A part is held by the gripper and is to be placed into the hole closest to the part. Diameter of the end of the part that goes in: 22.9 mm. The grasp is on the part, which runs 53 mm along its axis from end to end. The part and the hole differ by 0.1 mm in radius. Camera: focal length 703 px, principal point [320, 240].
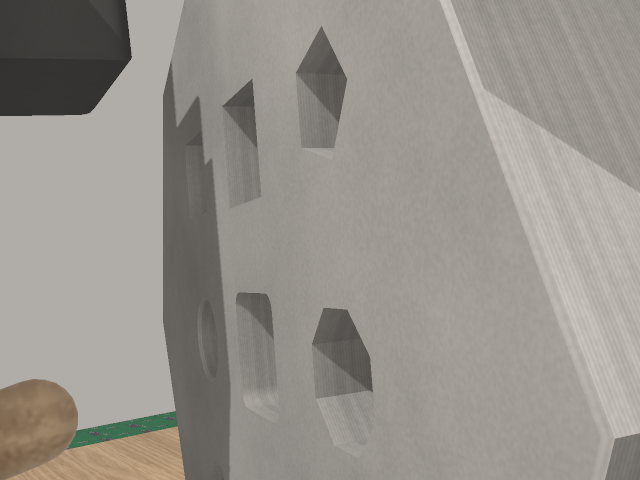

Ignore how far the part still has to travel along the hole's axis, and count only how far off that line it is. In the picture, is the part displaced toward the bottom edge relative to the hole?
Yes
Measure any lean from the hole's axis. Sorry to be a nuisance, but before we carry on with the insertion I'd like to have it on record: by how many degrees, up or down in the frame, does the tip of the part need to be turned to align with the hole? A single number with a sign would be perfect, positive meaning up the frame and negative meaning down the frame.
-14.4°
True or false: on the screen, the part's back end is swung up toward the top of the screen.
False
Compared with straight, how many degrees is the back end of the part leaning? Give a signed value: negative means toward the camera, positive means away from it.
+5.2°
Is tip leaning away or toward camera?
toward
